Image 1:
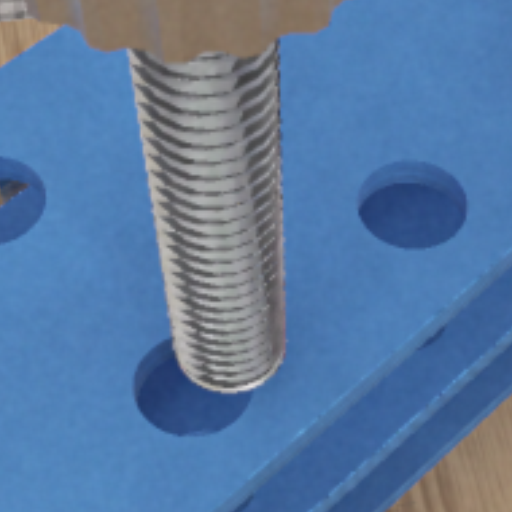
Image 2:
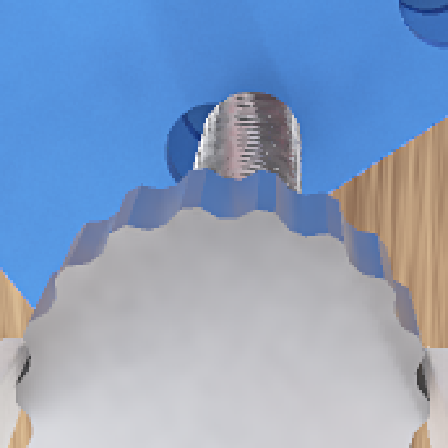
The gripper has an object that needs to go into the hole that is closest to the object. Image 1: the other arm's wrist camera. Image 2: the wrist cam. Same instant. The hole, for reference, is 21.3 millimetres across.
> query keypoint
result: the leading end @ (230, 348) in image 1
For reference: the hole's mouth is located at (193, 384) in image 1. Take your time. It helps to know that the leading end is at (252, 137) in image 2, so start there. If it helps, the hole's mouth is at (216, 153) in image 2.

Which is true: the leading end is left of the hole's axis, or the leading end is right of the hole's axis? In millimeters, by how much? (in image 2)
right, 7 mm
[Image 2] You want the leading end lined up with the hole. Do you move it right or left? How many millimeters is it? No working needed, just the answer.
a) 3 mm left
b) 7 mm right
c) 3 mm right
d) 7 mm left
d
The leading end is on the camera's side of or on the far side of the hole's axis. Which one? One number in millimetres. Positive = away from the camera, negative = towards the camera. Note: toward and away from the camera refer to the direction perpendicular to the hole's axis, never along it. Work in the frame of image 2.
-6
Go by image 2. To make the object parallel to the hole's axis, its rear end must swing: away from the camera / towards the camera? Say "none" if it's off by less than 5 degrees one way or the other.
none
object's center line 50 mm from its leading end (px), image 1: (213, 162)
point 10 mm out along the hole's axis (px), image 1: (189, 354)
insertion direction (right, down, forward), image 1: [-0.03, 0.46, 0.89]
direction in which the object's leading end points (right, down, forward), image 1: [-0.03, 0.46, 0.89]
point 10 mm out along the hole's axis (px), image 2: (213, 168)
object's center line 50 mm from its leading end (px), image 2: (242, 224)
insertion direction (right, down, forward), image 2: [0.01, -0.33, 0.94]
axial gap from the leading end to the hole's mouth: 3 mm
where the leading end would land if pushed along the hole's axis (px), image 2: (252, 132)
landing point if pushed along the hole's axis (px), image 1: (231, 357)
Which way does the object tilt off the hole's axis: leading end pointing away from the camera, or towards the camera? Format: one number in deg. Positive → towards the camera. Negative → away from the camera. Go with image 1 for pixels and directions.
0.0
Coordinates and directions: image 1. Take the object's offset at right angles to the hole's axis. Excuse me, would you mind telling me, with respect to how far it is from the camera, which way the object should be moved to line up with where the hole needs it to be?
Nearer the camera
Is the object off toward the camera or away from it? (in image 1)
away
